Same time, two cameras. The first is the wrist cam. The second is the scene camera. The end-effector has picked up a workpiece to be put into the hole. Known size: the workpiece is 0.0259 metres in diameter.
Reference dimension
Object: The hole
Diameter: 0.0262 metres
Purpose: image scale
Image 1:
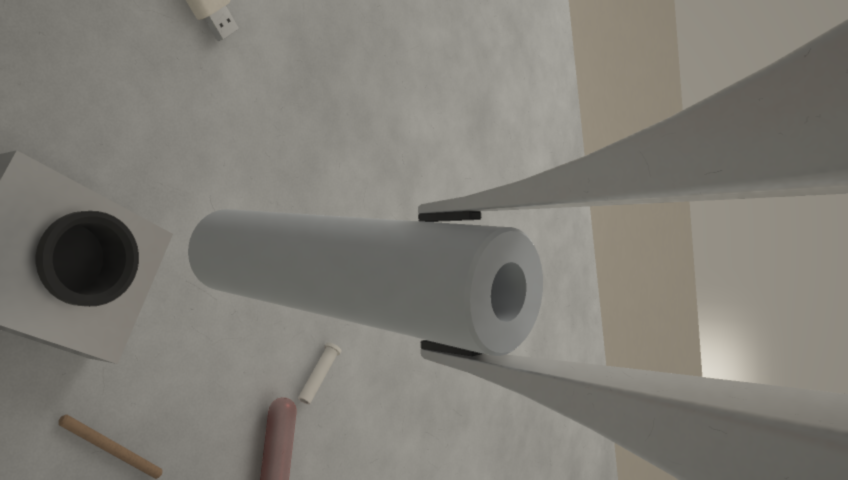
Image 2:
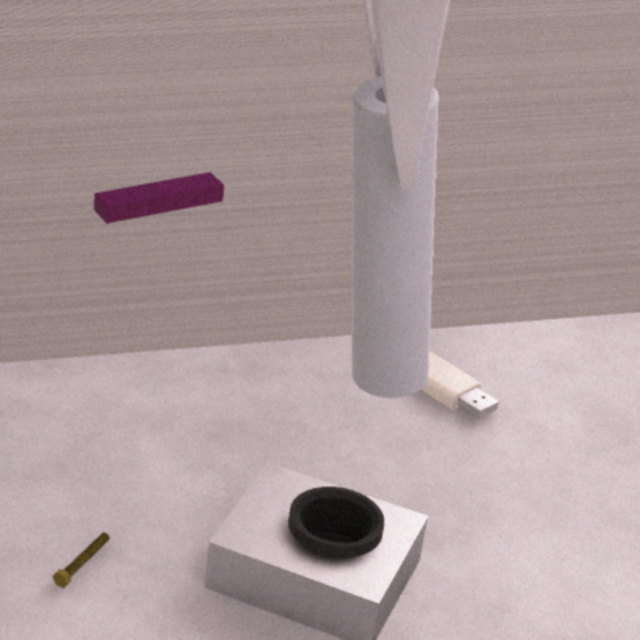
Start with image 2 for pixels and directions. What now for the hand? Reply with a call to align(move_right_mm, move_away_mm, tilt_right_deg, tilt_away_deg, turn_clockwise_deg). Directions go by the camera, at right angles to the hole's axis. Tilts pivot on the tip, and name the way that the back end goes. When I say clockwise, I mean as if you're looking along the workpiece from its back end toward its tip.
align(-10.5, -4.7, 6, 6, 0)
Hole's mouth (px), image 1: (93, 258)
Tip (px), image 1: (227, 250)
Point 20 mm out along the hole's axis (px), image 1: (123, 258)
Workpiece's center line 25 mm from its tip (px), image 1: (271, 256)
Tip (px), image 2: (390, 373)
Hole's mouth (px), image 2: (337, 515)
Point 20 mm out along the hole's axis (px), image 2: (343, 471)
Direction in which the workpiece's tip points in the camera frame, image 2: [0.10, 0.80, 0.59]
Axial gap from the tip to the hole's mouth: 61.0 mm
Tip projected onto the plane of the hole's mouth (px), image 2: (367, 512)
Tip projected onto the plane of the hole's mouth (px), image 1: (123, 250)
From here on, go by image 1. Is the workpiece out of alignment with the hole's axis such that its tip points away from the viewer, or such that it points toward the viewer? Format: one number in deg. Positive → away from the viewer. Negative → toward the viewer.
+7
